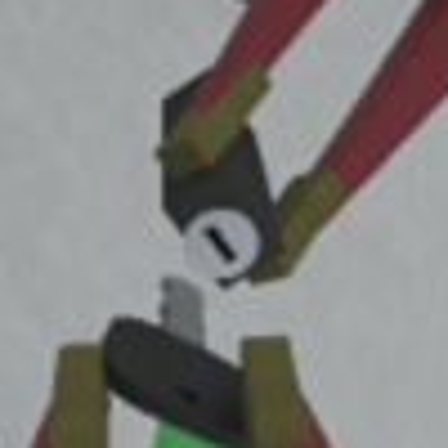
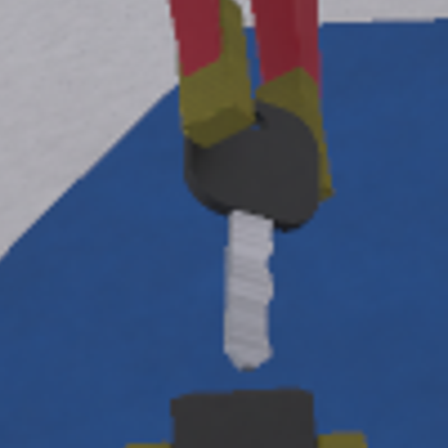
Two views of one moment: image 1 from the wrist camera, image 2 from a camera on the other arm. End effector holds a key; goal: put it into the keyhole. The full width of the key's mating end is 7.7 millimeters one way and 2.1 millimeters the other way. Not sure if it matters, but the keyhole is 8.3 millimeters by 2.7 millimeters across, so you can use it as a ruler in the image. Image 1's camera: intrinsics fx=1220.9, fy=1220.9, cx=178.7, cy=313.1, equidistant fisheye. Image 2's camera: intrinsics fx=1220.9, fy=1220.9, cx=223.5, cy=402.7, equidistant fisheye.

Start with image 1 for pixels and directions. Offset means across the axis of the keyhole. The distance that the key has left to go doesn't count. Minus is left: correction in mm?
7.8 mm
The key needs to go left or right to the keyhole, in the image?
Right
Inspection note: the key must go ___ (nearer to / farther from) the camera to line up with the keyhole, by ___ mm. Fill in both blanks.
Nearer to, 1.9 mm
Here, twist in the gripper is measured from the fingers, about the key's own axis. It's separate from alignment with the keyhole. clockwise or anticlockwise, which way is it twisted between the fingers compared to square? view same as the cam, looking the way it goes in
clockwise
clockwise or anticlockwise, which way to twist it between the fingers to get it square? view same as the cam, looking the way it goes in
anticlockwise
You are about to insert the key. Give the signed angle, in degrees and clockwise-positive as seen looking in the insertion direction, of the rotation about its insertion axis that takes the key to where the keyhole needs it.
+28°
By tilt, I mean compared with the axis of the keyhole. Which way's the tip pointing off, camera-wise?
Away from the camera.
